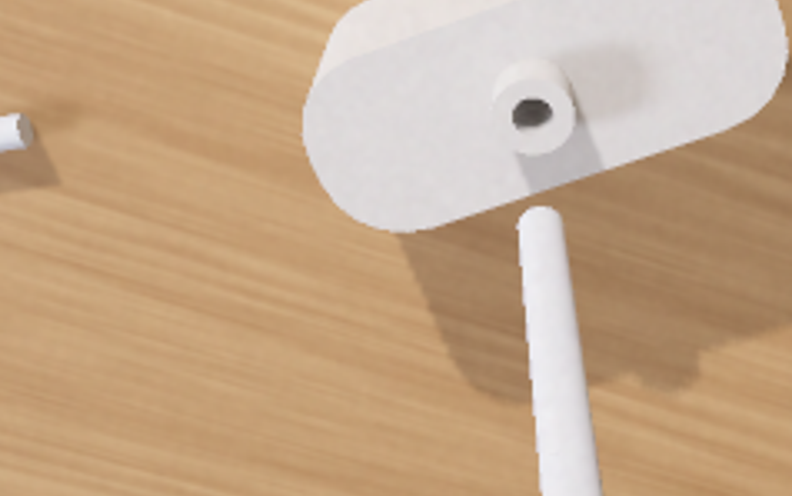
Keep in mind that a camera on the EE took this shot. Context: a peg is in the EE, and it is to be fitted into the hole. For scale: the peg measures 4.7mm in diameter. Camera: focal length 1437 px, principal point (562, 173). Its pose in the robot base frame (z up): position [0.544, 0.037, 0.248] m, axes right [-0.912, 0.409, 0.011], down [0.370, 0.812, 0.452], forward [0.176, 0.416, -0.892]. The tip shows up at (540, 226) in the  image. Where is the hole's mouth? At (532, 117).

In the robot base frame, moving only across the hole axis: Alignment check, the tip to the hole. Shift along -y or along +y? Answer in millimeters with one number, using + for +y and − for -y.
-0.9
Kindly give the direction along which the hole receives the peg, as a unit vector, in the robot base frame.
[0.00, 0.00, -1.00]
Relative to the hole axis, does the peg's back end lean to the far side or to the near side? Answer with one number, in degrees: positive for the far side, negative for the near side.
-1
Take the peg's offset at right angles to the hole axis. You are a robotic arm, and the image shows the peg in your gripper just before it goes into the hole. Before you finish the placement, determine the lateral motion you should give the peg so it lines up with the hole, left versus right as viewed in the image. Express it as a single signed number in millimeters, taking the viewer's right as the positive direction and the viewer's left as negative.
-1.0 mm
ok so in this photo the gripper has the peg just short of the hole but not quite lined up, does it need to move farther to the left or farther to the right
farther to the left
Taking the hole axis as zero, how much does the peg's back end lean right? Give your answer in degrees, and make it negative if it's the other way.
+3
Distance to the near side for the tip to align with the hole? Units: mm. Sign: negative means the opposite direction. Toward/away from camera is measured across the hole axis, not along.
+0.5
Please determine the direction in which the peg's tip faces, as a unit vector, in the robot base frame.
[0.06, -0.02, -1.00]
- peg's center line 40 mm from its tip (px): (570, 472)
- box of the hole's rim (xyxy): [511, 97, 553, 136]
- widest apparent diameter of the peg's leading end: 45 px
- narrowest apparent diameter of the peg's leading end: 40 px
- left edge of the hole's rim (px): (511, 116)
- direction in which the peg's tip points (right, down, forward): [-0.07, -0.44, 0.89]
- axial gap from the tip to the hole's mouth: 25.8 mm
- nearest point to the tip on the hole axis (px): (530, 222)
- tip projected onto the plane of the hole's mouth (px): (541, 121)
